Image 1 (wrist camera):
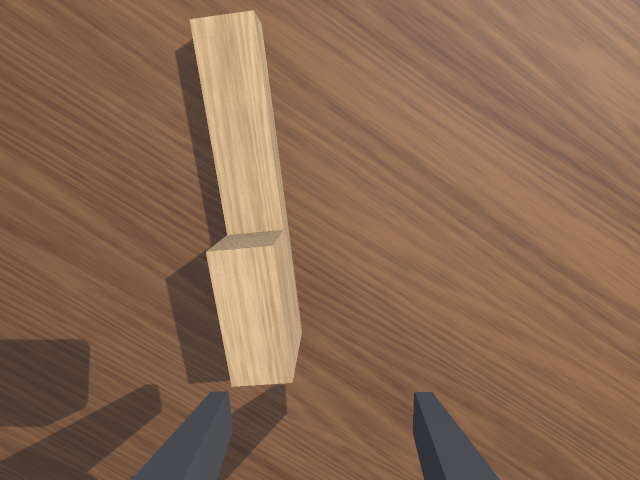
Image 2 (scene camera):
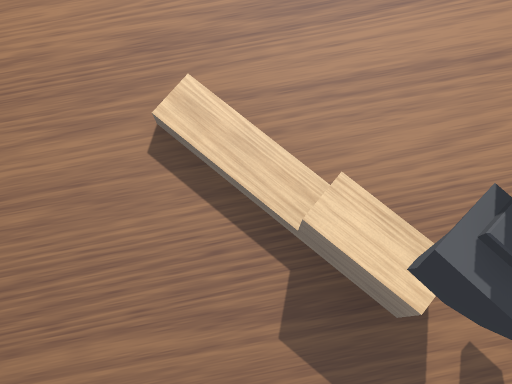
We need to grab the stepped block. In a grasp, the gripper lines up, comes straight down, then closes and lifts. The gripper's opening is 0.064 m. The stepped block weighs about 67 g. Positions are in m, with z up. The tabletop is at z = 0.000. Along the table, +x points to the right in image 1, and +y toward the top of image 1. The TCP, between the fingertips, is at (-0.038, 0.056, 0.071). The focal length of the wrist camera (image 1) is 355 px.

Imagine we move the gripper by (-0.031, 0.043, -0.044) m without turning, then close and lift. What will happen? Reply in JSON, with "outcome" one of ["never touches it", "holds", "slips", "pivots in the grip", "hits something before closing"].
{"outcome": "holds"}

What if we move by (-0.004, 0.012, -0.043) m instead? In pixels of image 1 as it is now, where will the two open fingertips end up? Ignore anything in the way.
(246, 323) and (385, 322)

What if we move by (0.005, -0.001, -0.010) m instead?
(250, 394) and (421, 395)
